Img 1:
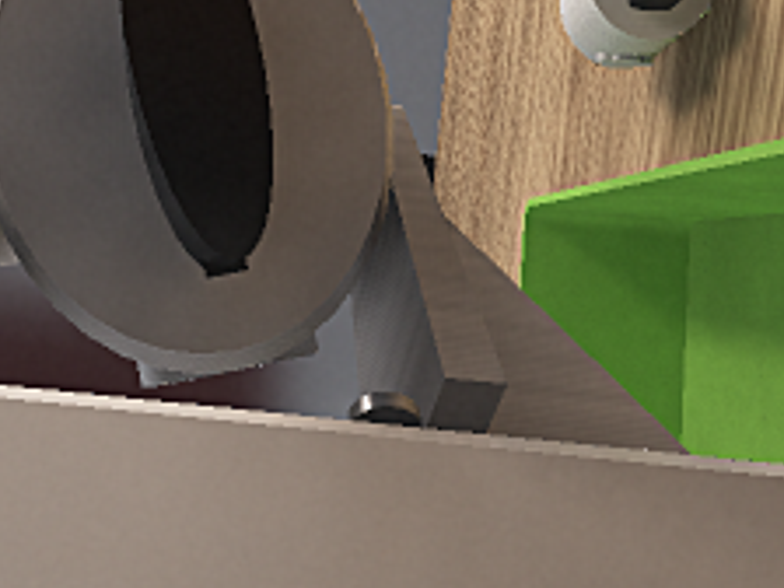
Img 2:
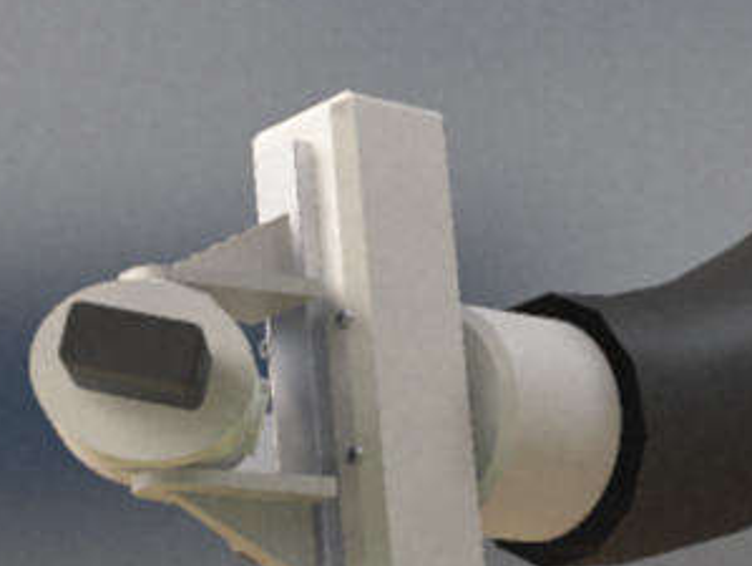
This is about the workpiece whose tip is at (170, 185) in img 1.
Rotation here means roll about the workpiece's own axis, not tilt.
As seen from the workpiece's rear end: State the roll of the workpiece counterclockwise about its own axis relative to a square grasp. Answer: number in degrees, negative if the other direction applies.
17
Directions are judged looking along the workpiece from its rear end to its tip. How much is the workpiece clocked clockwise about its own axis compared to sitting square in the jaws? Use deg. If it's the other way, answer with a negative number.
-17
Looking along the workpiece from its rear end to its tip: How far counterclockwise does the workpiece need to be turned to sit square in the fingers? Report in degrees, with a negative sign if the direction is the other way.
-17
